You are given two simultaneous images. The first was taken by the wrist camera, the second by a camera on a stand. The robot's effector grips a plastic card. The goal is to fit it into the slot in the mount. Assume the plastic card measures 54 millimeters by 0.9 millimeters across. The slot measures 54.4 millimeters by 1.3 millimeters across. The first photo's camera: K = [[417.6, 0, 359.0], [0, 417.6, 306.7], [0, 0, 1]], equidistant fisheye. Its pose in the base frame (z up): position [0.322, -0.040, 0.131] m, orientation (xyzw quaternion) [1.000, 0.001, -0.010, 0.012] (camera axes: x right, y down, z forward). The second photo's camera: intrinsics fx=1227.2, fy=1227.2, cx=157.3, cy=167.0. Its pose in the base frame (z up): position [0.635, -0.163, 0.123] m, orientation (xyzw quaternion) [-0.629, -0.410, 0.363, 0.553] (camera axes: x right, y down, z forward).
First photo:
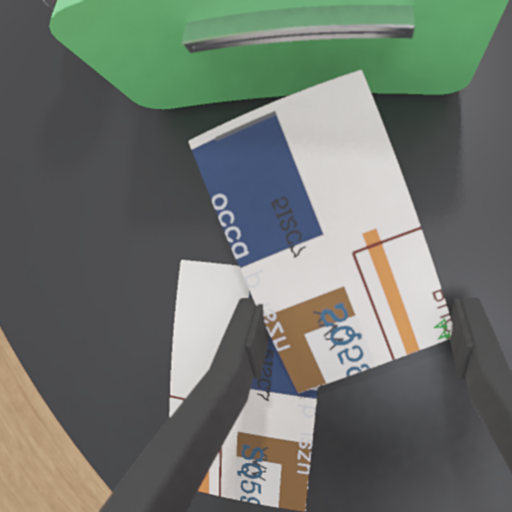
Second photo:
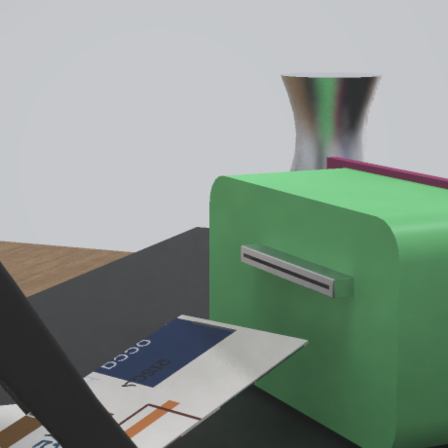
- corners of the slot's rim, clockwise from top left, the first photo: (195, 45), (400, 31), (400, 34), (197, 48)
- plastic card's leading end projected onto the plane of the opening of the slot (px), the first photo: (274, 74)
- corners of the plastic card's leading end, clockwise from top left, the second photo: (185, 314), (305, 339), (305, 341), (185, 317)
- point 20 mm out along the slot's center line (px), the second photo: (226, 275)
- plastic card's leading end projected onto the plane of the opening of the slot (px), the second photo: (269, 324)
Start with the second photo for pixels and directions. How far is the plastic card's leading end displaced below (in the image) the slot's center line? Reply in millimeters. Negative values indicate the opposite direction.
17
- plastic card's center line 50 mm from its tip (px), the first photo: (334, 260)
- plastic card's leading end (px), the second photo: (242, 327)
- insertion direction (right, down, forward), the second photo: [0.92, -0.05, 0.40]
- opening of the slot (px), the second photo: (283, 270)
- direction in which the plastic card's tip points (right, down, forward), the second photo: [0.68, -0.36, 0.64]
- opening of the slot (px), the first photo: (294, 35)
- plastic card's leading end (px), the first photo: (272, 102)
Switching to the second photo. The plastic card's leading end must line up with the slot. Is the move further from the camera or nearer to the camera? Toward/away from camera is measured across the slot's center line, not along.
nearer
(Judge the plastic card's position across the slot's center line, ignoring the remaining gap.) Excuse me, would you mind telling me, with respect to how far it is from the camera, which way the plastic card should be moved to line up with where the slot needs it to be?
Nearer the camera
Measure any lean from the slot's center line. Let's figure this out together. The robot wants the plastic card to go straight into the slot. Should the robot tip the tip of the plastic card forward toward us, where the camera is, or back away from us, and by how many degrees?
Forward toward us, 16 degrees.
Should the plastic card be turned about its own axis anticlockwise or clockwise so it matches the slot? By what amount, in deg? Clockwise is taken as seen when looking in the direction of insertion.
anticlockwise, 1°
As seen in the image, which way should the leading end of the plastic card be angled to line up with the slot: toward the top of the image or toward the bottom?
bottom
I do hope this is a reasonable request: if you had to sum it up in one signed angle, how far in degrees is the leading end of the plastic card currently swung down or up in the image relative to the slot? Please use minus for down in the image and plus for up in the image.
+21°
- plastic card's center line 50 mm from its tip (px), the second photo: (133, 402)
